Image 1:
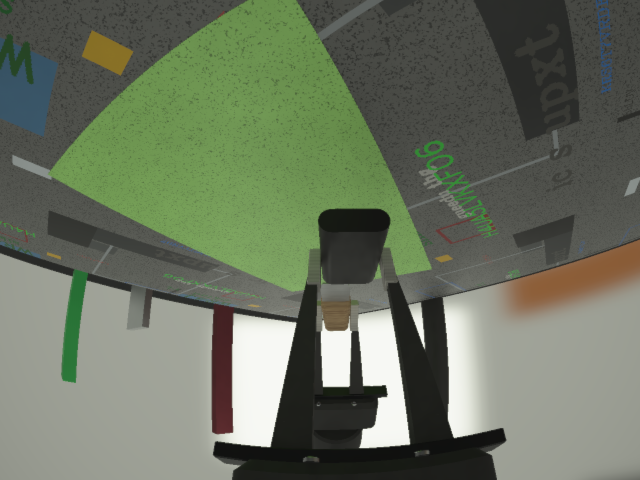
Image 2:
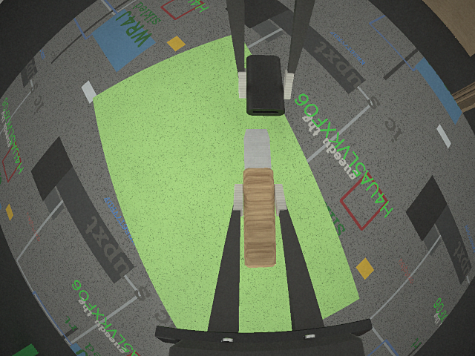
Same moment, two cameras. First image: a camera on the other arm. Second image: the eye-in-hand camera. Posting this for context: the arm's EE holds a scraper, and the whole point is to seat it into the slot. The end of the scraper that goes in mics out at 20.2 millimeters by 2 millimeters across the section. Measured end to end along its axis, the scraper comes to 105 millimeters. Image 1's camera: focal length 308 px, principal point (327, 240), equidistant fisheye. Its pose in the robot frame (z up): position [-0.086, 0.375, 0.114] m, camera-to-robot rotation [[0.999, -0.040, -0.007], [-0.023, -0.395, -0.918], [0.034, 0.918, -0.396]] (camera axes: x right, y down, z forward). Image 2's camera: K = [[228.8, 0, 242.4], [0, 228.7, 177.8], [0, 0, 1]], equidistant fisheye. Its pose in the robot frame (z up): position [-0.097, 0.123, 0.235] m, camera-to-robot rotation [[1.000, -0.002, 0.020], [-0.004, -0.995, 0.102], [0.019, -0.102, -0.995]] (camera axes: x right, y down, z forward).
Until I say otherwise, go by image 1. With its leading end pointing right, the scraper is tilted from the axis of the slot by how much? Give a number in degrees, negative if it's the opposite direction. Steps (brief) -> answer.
Leading end at (335, 283)
50 mm back along its center line: (336, 307)
If it were straight, that would be at (334, 306)
The difference has a component of 1.2 px right
At about 1.25 px/mm, that's 1.2 / 1.25 = 1.0 mm
Its rear end leans asin(1.0 / 50) = 1° that way, so its leading end points left
So: -1
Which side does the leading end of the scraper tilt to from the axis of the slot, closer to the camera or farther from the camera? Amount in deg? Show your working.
Leading end at (335, 283)
50 mm back along its center line: (336, 307)
If it were straight, that would be at (334, 306)
The difference has a component of 0.4 px closer to the camera
At about 1.18 px/mm, that's 0.4 / 1.18 = 0.3 mm
Its rear end leans asin(0.3 / 50) = 0° that way
So: 0°
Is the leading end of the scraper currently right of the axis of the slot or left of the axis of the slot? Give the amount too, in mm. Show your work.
Leading end at (335, 283), slot at (348, 275)
Gap along the axis ≈ 15.1 mm
Pushed straight in, it lands at (335, 273)
Its miss has a component of 13.1 px left
Scale that way ≈ 1.65 px/mm
Offset = 13.1 / 1.65 = 7.9 mm
So: Left, 7.9 mm
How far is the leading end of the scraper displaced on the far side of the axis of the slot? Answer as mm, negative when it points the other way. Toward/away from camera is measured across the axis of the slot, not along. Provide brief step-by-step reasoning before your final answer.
Image 1: leading end at (335, 283), slot at (348, 275)
Image 2: leading end at (256, 129), slot at (265, 112)
Let g be the gap along the axis, d the offset away from image 1's camera, and s the offset to the right in image 1
s ≈ -7.9 mm
In image 1 it looks 5.7 mm out along the axis: 0.4 g - 0.91 d - 0.05 s = 5.7
In image 2 it looks 13.5 mm out along the axis: 0.87 g + 0.49 d + 0.01 s = 13.5
Solving: g = 15.1 mm, d = 0.8 mm
So: 0.8
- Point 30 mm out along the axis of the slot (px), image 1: (346, 292)
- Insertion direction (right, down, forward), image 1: [-0.02, -0.50, -0.87]
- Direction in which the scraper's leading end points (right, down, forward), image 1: [-0.04, -0.51, -0.86]
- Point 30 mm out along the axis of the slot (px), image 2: (266, 146)
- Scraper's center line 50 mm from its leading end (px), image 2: (258, 191)
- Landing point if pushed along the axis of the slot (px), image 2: (255, 112)
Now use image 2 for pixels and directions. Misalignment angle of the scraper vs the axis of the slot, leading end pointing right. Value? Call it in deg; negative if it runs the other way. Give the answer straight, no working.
-1
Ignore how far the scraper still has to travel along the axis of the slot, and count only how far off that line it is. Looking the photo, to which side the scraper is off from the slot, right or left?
Left
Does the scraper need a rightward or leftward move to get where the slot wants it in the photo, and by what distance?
Rightward, 7.9 mm
